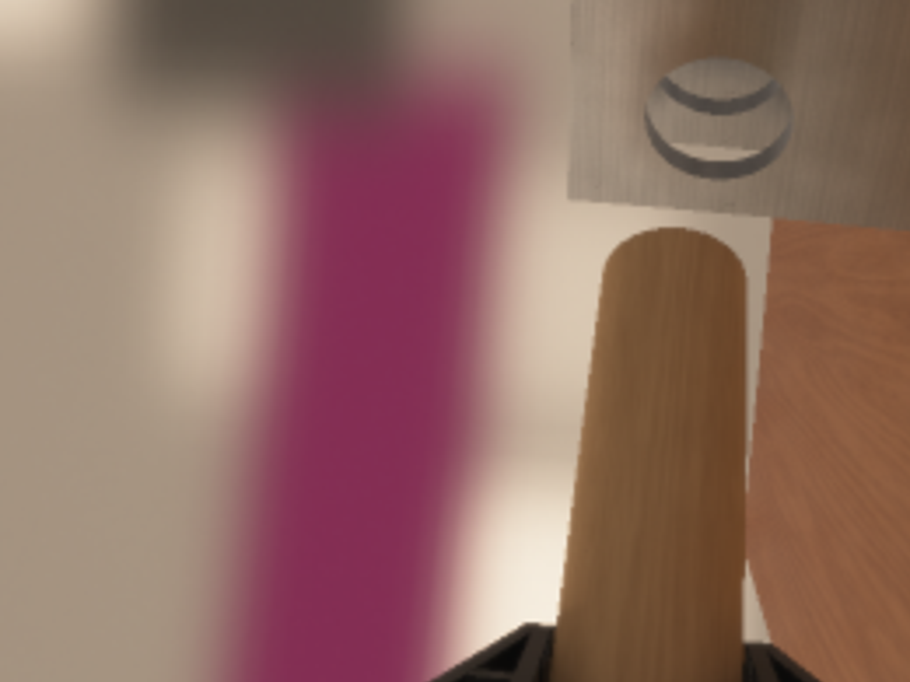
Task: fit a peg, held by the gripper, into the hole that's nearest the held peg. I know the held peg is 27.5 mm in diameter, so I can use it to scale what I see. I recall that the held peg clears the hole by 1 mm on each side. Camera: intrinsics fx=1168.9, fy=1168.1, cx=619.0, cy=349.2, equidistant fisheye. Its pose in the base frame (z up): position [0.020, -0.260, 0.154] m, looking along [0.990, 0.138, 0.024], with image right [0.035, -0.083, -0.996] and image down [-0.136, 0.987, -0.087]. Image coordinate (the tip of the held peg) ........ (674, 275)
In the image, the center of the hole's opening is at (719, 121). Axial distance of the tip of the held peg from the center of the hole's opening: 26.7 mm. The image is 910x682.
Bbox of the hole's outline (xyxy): [644, 57, 793, 179]
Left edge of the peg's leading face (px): (613, 272)
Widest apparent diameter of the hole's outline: 149 px
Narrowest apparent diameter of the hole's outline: 121 px
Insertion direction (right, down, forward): [0.08, -0.72, 0.69]
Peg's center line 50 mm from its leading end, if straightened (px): (660, 484)
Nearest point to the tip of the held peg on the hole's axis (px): (717, 205)
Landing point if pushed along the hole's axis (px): (680, 189)
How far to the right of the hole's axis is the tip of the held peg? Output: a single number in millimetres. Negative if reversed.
-7.2
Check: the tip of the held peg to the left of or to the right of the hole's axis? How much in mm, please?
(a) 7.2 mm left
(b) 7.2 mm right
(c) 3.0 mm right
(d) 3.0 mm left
a
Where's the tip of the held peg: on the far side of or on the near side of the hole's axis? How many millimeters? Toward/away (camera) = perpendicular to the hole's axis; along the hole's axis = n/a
Far side, 17.8 mm
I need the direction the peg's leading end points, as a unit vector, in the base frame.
[0.79, -0.62, 0.00]
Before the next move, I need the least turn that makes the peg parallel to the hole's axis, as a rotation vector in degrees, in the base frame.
[0, 0, 0]
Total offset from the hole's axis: 19.1 mm
